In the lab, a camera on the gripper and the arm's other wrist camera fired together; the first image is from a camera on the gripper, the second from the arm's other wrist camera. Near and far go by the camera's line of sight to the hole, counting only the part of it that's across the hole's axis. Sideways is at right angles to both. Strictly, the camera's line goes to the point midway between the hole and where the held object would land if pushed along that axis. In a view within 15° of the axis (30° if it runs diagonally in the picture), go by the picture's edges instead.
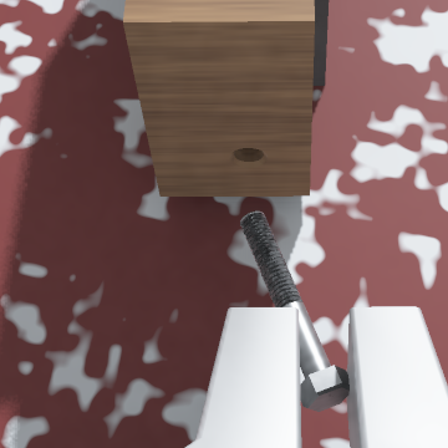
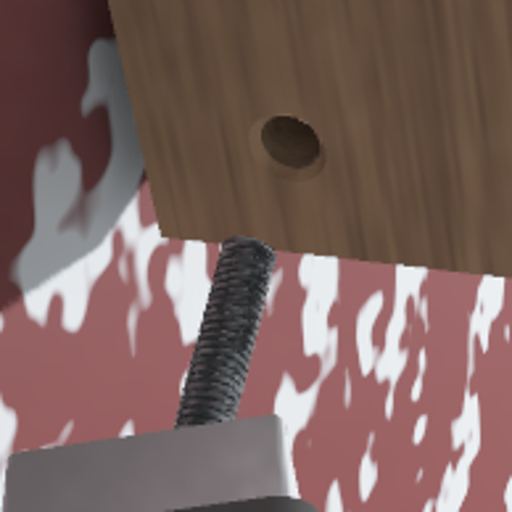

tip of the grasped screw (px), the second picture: (249, 249)
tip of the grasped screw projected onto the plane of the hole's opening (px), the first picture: (252, 153)
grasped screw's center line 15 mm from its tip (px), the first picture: (302, 335)
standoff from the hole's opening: 8.4 mm
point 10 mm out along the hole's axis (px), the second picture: (218, 257)

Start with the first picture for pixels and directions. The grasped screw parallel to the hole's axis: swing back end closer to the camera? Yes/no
no

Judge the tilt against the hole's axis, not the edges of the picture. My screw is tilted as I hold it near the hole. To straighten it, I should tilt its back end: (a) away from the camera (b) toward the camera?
a
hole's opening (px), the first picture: (248, 158)
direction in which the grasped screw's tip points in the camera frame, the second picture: [0.28, -0.78, 0.56]

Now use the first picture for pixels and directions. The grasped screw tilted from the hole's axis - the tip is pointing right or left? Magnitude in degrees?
21 degrees left
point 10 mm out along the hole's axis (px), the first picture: (247, 235)
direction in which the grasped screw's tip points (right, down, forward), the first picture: [-0.35, -0.71, 0.61]
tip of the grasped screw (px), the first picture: (251, 218)
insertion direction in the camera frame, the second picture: [0.43, -0.51, 0.75]
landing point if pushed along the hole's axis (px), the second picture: (306, 157)

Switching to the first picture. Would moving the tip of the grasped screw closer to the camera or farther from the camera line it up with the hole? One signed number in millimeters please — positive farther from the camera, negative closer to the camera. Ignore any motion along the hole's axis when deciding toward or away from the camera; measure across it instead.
+1.0
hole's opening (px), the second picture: (287, 147)
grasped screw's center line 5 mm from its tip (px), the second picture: (227, 334)
